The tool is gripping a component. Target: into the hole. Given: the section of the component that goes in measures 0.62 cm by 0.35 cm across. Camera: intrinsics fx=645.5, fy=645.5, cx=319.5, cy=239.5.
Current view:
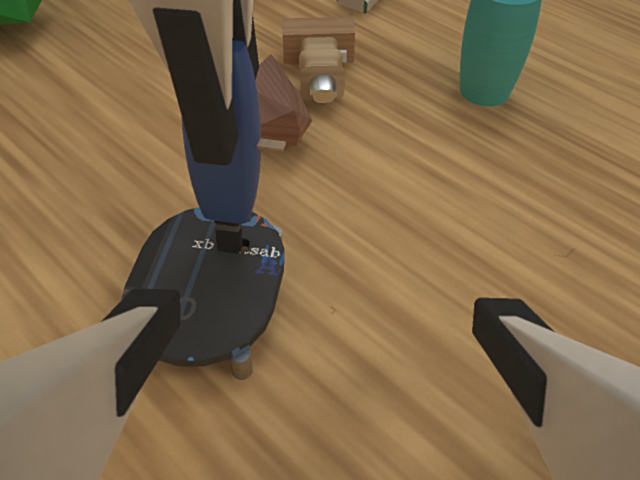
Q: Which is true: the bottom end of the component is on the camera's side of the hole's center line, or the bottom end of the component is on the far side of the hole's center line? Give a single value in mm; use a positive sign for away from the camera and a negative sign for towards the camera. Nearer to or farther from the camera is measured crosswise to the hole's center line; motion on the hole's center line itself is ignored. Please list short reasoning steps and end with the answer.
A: Leading end at (229,248), hole at (234,244)
Gap along the axis ≈ 0.4 mm
Pushed straight in, it lands at (229,249)
Its miss has a component of 4.0 px towards the camera
Scale that way ≈ 2.95 px/mm
Offset = 4.0 / 2.95 = 1.4 mm
=> -1.4
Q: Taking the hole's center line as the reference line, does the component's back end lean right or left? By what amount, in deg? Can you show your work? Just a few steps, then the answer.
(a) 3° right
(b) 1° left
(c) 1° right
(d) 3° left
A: Leading end at (229,248)
20 mm back along its center line: (225,183)
If it were straight, that would be at (221,191)
The difference has a component of 5.4 px right
At about 4.34 px/mm, that's 5.4 / 4.34 = 1.2 mm
Its back end leans asin(1.2 / 20) = 3° that way, so its leading end points left
=> a
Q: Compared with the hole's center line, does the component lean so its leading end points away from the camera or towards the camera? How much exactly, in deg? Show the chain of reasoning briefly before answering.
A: If it were straight, the component would be seen about 41° from end-on
It's seen about 50° from end-on
Its back end leans 50 - 41 = 9° away from the camera, so its leading end points towards the camera
=> Towards, 9°
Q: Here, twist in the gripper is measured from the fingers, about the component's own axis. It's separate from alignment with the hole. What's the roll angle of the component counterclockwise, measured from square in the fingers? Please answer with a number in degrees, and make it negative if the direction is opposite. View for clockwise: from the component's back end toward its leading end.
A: -1
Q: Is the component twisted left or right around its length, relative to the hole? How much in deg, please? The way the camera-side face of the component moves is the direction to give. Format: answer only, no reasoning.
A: Left, 1°
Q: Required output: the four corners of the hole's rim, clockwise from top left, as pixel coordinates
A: (223,236), (250,239), (246,252), (219,249)
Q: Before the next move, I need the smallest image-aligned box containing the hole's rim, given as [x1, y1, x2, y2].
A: [219, 236, 250, 252]
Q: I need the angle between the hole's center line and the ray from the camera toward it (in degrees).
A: 41°
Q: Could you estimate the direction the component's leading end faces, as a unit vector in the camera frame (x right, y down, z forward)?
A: [-0.04, 0.77, 0.64]
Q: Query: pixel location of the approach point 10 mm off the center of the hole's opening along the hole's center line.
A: (231,217)
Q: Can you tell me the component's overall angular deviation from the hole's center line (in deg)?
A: 9°
